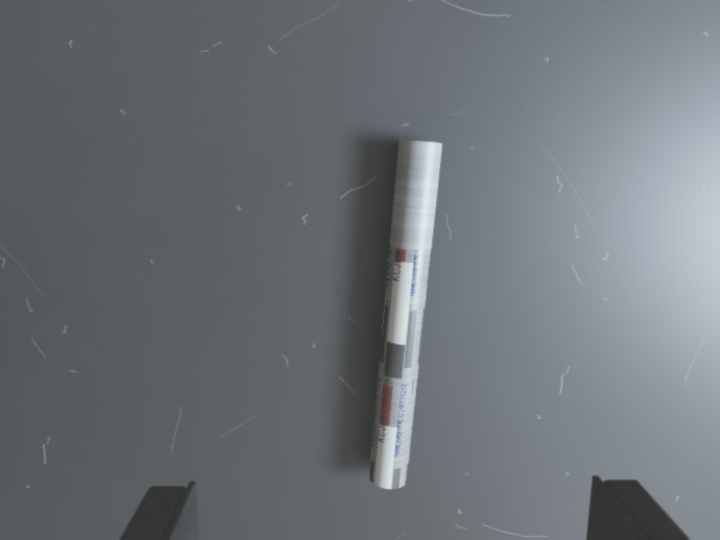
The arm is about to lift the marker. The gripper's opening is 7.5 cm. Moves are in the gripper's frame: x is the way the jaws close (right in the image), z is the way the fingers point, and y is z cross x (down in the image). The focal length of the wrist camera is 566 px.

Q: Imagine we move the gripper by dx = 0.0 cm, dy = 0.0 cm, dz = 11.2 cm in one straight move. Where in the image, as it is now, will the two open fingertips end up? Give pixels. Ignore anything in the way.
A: (271, 334) and (465, 333)

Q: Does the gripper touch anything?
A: No.

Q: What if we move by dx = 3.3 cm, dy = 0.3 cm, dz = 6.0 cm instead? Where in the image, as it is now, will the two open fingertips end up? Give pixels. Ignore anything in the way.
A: (361, 399) and (610, 396)

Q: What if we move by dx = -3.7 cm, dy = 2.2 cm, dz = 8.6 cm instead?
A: (154, 418) and (371, 416)

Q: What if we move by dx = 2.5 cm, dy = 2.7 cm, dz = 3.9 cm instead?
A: (332, 516) and (607, 512)

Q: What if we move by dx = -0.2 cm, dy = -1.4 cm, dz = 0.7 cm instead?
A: (194, 435) and (570, 431)

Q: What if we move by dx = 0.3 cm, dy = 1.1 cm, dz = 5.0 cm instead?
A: (254, 442) and (519, 438)

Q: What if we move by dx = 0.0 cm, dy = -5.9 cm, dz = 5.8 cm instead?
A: (240, 188) and (515, 188)

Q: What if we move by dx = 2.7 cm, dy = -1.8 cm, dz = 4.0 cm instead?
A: (341, 357) and (632, 355)
